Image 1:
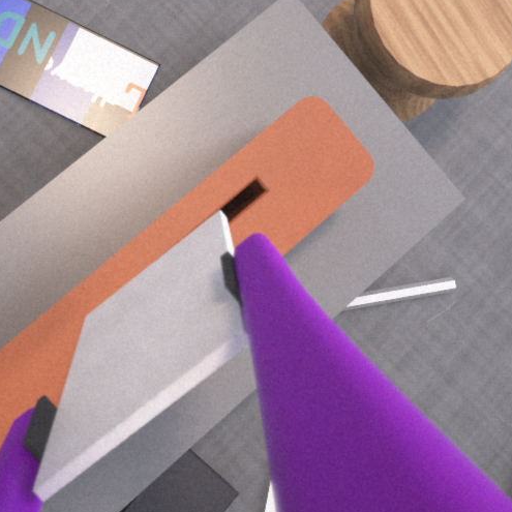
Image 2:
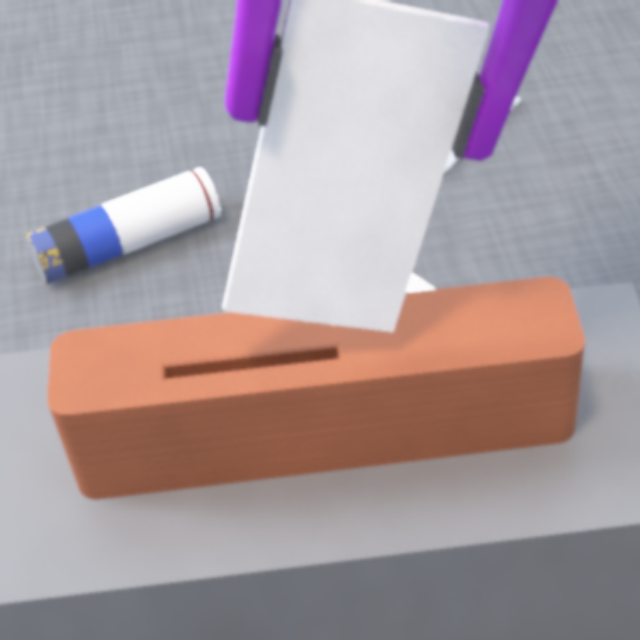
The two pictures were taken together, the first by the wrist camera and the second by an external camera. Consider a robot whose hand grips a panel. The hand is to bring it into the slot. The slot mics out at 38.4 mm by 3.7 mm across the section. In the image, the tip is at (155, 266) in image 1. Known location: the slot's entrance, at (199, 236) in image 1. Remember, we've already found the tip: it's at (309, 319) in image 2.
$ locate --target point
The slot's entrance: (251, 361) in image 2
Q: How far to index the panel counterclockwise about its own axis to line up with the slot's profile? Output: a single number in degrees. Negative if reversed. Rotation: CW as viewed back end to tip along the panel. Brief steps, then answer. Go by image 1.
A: Across its tip, its midline runs from (89, 319) to (223, 213)
Matched to the slot, that would run from (89, 318) to (223, 213)
So it's rolled about 0°
=> 0
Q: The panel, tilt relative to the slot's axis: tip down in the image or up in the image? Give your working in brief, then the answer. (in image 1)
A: Tip at (155, 266)
50 mm back along its center line: (146, 358)
If it were straight, that would be at (190, 254)
The difference has a component of 104.5 px down in the image
At about 6.44 px/mm, that's 104.5 / 6.44 = 16.2 mm
Its back end leans asin(16.2 / 50) = 19° that way, so its tip points up in the image
=> Up
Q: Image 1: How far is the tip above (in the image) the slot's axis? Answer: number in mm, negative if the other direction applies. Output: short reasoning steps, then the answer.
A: Tip at (155, 266), slot at (199, 236)
Gap along the axis ≈ 12.7 mm
Pushed straight in, it lands at (149, 269)
Its miss has a component of 32.9 px down in the image
Scale that way ≈ 4.39 px/mm
Offset = 32.9 / 4.39 = 7.5 mm
=> -7.5
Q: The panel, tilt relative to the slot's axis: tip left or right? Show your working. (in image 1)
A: Tip at (155, 266)
50 mm back along its center line: (146, 358)
If it were straight, that would be at (190, 254)
The difference has a component of 41.3 px left
At about 6.33 px/mm, that's 41.3 / 6.33 = 6.5 mm
Its back end leans asin(6.5 / 50) = 7° that way, so its tip points right
=> Right
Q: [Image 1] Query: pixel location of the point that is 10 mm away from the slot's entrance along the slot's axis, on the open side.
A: (207, 233)
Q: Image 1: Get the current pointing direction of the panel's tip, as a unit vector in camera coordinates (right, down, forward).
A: [0.00, -0.20, 0.98]
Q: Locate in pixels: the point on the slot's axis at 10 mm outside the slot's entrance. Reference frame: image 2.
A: (246, 329)
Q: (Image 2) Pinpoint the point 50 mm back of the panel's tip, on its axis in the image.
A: (366, 107)
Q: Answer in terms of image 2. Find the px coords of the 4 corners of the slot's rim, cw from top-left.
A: (164, 365), (337, 345), (339, 357), (164, 377)
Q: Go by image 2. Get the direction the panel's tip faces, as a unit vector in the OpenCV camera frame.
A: [-0.26, 0.77, 0.59]
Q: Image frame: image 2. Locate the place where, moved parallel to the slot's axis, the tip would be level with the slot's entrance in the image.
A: (314, 359)
